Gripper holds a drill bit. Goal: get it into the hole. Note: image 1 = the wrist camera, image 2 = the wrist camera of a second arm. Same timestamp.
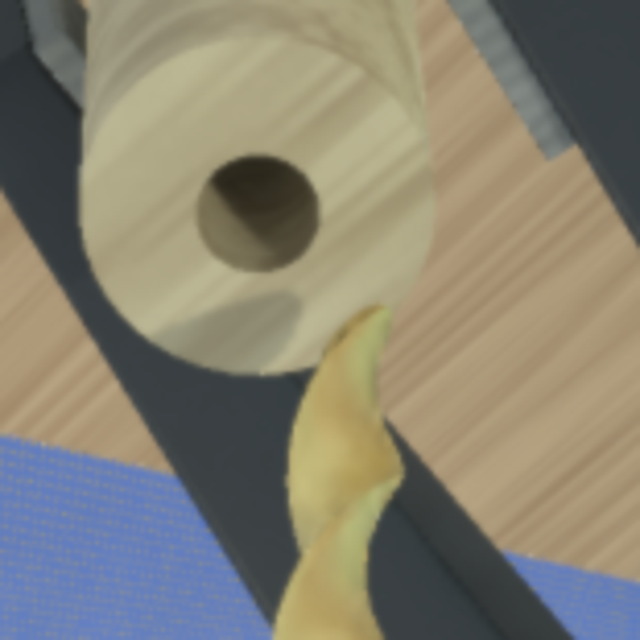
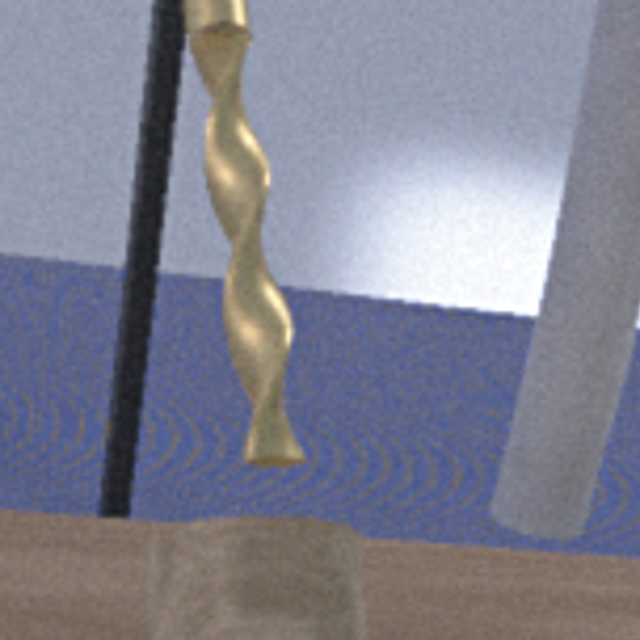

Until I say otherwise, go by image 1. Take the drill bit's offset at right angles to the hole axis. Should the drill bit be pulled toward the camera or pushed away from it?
pulled

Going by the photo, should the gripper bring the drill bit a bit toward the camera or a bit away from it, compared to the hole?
A bit toward the camera, 5 mm.

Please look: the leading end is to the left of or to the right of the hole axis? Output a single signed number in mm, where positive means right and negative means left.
5

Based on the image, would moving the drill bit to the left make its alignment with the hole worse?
No

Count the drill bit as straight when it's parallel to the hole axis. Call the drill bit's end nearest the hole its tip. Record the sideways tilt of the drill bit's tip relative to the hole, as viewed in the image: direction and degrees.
Right, 5°

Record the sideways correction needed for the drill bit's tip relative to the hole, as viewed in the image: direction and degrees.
Left, 5°

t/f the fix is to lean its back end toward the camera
true

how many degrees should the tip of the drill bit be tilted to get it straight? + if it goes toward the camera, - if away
-3°
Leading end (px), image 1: (355, 346)
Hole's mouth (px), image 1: (258, 214)
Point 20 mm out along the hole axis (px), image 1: (264, 422)
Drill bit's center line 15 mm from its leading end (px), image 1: (342, 518)
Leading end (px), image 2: (276, 462)
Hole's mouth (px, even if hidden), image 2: (254, 542)
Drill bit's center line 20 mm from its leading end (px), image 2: (249, 259)
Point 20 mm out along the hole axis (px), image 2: (249, 344)
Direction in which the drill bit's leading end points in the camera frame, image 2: [0.12, 0.97, -0.22]
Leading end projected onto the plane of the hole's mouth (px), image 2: (278, 524)
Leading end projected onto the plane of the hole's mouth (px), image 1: (351, 289)
